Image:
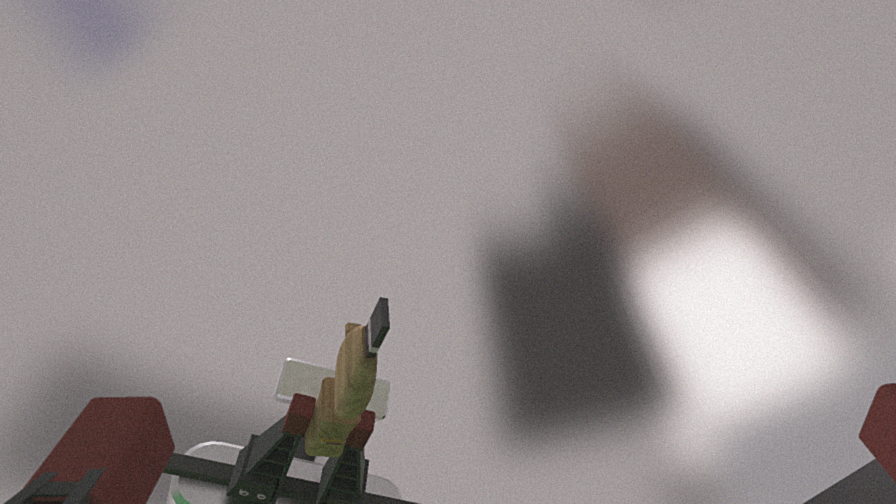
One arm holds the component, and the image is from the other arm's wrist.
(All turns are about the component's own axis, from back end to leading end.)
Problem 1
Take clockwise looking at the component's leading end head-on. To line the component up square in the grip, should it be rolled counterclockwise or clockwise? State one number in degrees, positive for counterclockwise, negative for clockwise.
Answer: -9

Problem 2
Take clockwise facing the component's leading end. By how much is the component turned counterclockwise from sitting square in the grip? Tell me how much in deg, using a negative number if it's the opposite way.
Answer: 9

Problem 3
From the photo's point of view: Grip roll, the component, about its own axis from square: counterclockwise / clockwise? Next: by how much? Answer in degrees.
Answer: 9 deg counterclockwise

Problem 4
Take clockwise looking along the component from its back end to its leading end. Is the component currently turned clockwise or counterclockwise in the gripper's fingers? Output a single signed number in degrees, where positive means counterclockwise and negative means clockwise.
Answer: -9
